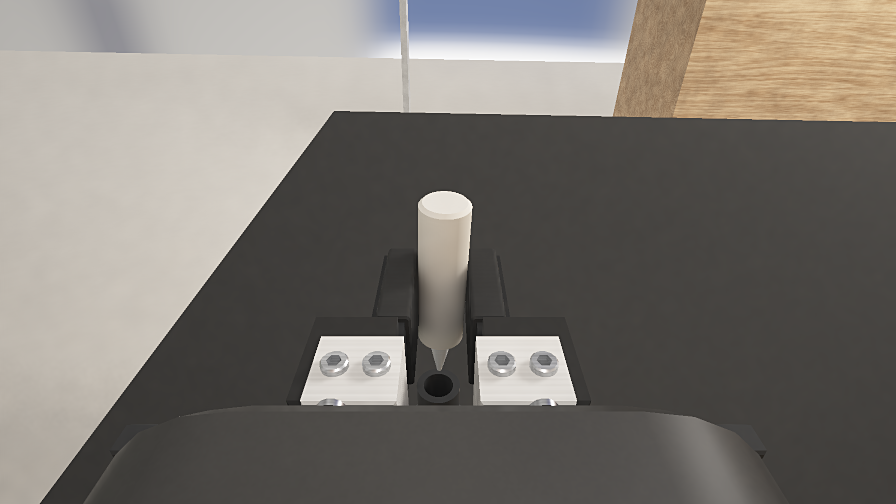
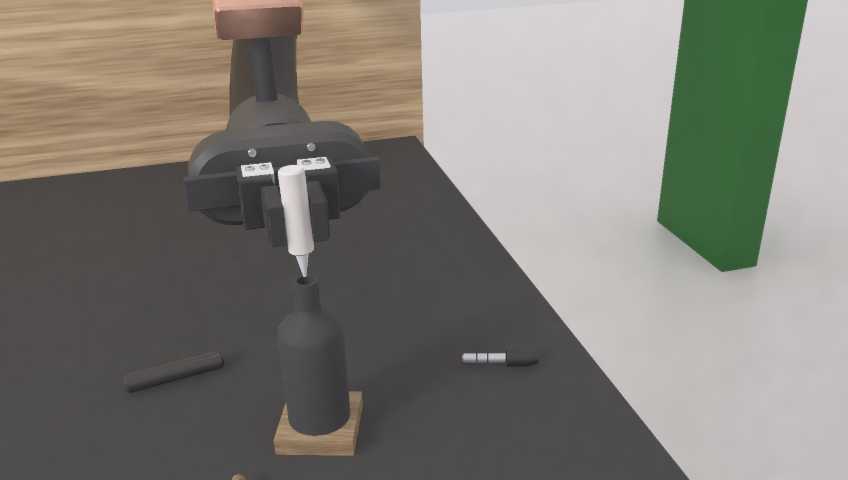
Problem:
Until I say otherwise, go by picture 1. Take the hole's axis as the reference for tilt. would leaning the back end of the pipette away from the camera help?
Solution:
yes
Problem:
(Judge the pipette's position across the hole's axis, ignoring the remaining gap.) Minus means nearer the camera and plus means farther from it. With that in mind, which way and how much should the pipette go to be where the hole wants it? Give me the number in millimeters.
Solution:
-3.1 mm
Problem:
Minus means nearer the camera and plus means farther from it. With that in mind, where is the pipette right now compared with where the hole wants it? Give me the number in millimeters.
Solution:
+3.1 mm
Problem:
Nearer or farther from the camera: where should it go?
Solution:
nearer
